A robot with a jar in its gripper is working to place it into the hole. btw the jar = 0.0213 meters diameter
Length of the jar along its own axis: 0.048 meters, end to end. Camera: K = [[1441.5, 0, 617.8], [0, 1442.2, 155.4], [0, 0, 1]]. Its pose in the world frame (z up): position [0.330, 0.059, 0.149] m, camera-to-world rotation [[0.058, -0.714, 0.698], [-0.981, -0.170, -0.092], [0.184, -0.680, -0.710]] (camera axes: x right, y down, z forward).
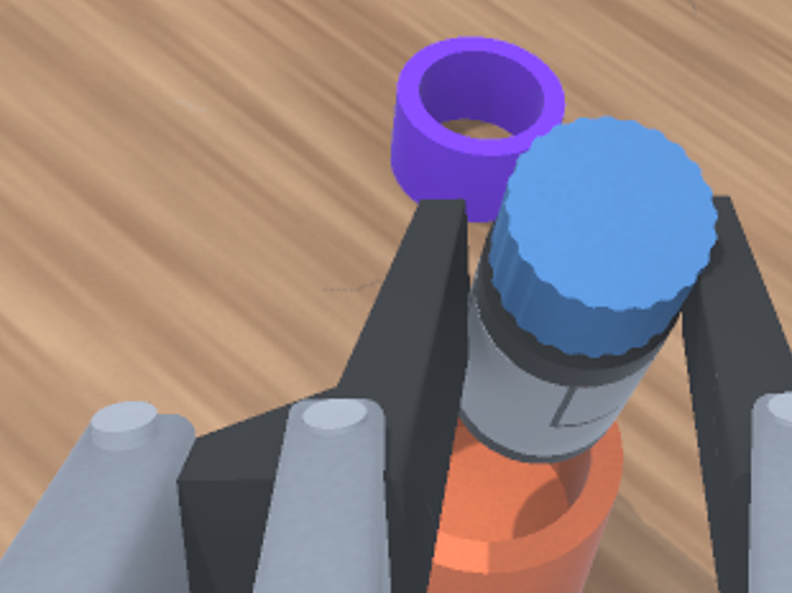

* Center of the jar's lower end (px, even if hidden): [534, 383]
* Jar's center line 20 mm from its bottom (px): [561, 322]
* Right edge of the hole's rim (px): [590, 467]
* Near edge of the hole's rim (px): [462, 538]
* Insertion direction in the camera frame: [-0.18, 0.68, 0.71]
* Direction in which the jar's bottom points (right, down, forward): [-0.20, 0.47, 0.86]
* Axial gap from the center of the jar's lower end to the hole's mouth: 12 mm
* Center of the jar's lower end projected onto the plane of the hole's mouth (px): [520, 438]
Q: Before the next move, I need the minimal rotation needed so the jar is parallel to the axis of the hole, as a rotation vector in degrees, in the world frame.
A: [-2, 15, 0]
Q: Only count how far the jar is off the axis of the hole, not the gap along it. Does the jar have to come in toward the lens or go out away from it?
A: in
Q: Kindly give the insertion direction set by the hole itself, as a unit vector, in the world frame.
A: [0.00, 0.00, -1.00]
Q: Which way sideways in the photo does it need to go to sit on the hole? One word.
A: left
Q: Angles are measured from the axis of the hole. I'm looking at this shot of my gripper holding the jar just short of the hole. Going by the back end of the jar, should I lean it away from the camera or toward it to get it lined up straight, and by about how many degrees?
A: Away from the camera, 14°
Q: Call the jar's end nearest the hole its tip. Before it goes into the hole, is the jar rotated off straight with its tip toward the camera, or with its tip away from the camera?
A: It's rotated with its tip away from the camera.
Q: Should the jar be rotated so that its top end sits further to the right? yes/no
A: no
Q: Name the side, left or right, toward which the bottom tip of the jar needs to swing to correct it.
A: right
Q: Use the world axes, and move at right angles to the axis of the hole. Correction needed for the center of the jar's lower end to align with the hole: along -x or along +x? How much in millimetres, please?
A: -x, 2 mm
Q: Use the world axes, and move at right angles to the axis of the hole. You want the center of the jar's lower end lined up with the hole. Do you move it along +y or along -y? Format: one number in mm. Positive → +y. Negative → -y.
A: 4
